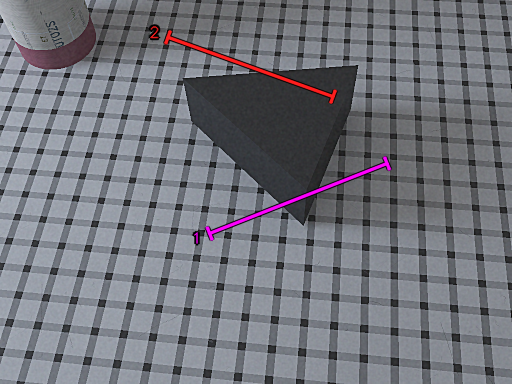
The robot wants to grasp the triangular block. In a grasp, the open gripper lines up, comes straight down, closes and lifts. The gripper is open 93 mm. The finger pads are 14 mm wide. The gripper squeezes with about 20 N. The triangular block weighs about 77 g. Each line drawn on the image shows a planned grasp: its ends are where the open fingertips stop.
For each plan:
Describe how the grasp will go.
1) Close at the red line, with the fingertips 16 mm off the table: A finger hits the triangular block on the way in.
